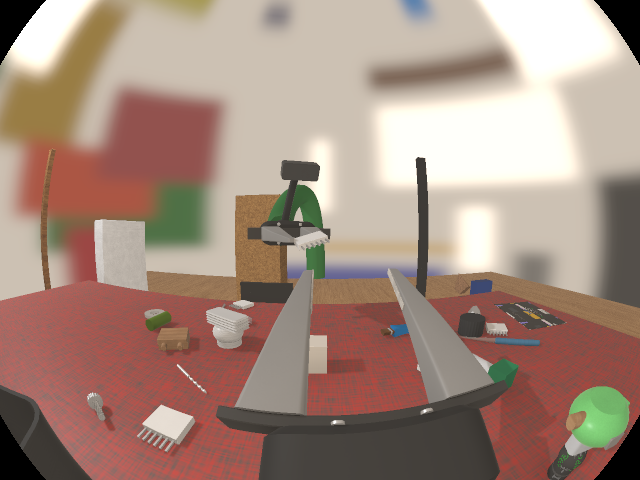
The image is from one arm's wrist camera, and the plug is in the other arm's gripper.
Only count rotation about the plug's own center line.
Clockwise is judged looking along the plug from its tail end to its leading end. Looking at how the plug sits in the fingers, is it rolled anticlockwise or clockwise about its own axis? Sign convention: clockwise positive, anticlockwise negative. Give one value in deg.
16.9

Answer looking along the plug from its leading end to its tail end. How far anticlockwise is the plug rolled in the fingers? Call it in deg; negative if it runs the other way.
16.9

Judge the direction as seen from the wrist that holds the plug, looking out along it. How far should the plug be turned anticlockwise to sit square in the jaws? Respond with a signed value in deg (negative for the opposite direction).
16.9
